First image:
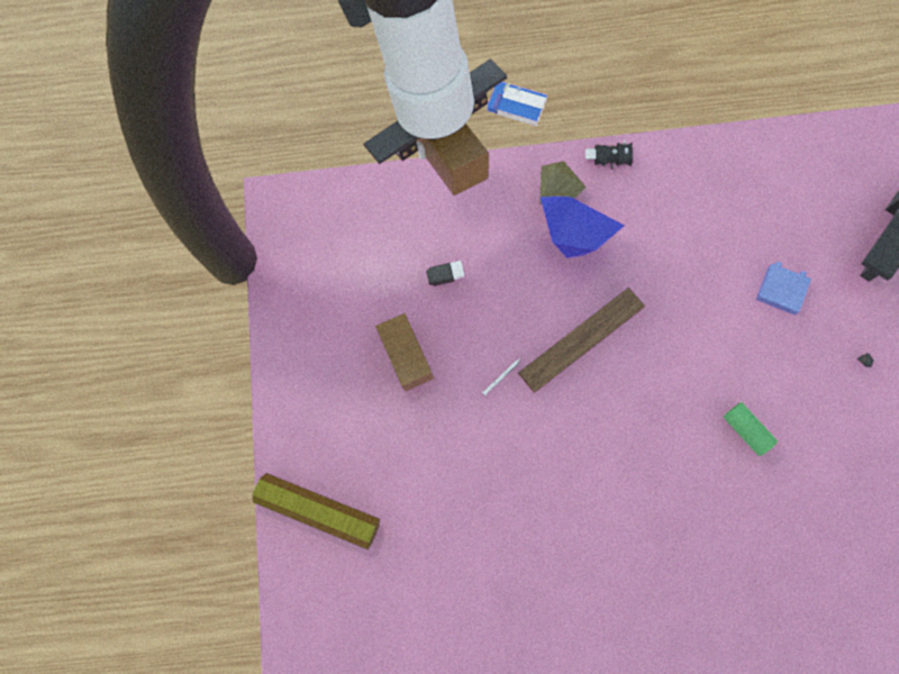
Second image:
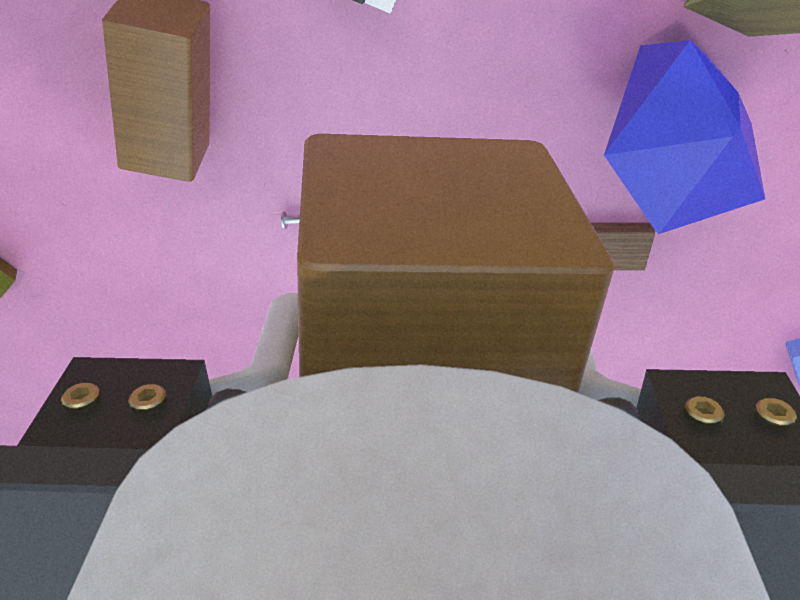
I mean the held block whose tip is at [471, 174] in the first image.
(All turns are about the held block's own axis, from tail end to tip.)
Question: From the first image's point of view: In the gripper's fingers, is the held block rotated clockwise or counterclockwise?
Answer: clockwise
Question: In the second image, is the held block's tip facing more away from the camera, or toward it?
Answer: away
